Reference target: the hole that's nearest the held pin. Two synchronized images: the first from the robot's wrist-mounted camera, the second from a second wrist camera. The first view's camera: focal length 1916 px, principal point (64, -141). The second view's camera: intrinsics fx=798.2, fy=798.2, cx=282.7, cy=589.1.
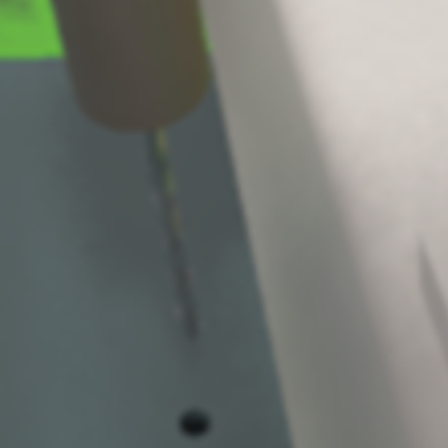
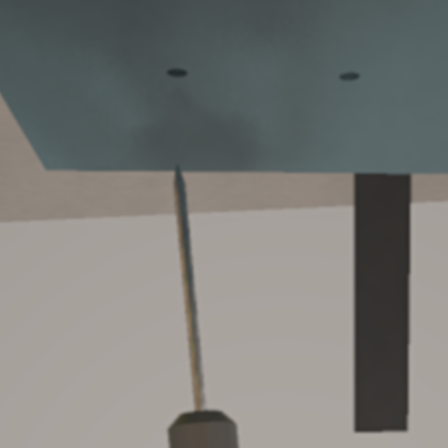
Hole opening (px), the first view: (194, 423)
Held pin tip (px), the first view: (193, 341)
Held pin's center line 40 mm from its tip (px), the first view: (137, 58)
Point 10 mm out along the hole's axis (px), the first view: (188, 355)
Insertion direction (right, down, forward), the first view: [0.10, 0.79, 0.61]
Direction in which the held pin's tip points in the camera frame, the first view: [0.15, 0.70, 0.70]
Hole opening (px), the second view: (177, 72)
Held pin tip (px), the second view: (177, 164)
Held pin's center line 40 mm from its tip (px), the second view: (203, 440)
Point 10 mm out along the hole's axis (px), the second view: (180, 149)
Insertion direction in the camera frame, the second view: [-0.02, -0.97, -0.22]
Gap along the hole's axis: 12 mm
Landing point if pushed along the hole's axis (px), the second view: (172, 72)
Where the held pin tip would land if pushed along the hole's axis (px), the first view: (201, 424)

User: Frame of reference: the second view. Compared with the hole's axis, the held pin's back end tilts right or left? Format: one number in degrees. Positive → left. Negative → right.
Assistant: -2.8

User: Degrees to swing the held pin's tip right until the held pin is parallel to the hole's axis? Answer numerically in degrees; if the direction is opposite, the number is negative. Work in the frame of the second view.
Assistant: 2.8

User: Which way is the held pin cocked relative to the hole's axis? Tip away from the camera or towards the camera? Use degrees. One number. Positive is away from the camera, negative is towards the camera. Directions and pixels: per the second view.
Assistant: 7.5

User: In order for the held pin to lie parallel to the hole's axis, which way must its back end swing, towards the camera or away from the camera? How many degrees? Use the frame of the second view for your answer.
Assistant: Away, 7.5°

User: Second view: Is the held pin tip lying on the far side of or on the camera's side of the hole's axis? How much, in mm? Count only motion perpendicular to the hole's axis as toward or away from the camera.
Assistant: 0 mm

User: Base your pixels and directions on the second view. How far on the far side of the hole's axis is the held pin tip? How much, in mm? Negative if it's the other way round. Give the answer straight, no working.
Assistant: 0

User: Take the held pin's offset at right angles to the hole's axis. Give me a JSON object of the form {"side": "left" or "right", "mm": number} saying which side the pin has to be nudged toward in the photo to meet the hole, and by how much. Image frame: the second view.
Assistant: {"side": "right", "mm": 1}

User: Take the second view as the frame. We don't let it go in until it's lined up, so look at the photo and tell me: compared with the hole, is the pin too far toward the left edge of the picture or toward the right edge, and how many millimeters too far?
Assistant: Toward the left edge, 1 mm

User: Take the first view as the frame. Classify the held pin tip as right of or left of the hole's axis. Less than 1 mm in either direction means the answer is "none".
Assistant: none
